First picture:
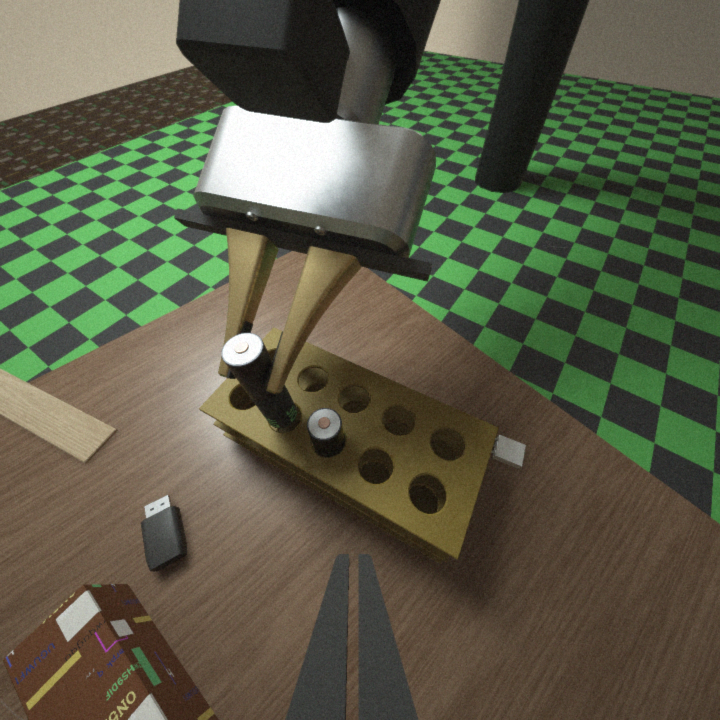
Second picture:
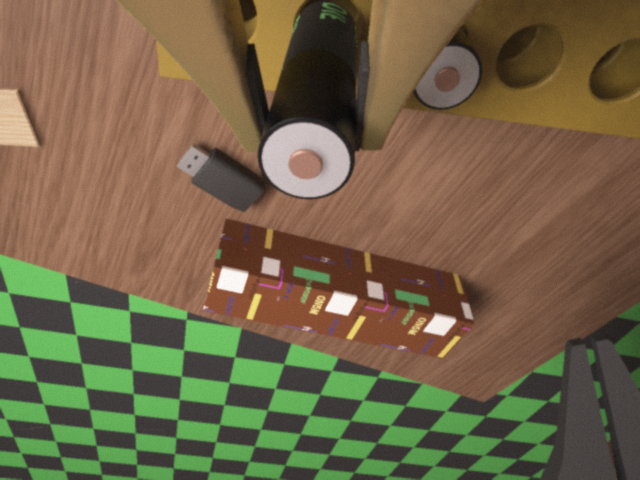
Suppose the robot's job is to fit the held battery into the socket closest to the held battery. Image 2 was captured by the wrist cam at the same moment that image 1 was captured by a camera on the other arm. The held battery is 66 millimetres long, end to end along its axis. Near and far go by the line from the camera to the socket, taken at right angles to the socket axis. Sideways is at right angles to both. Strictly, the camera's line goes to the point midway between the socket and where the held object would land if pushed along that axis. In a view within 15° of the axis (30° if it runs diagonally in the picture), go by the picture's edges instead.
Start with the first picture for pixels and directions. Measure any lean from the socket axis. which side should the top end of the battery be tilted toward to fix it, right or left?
right

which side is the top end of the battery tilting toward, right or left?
left

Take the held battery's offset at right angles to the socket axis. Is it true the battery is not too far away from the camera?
No
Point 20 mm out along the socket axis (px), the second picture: (329, 57)
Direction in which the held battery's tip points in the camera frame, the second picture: [0.06, -0.69, 0.72]
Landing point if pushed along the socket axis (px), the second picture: (325, 31)
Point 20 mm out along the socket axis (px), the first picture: (277, 401)
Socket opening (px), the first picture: (285, 416)
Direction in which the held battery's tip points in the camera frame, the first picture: [0.06, 0.58, 0.81]

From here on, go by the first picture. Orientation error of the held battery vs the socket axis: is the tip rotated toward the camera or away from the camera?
Toward

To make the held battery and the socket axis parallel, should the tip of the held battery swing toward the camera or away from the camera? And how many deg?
2° away
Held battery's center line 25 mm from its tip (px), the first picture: (269, 393)
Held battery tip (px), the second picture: (325, 34)
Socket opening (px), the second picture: (329, 30)
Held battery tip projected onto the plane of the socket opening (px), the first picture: (283, 416)
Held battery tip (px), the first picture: (282, 414)

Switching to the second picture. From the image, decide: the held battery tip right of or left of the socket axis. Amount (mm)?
1.1 mm left

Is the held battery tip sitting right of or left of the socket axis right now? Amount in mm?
1.1 mm left

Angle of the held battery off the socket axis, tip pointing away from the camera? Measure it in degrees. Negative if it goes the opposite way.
-1

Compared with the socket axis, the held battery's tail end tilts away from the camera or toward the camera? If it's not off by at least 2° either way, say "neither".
neither

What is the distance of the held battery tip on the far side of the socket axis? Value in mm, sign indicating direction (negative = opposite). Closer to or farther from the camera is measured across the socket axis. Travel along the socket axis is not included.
0.2

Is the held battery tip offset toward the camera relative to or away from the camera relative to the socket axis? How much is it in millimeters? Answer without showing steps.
0.2 mm away
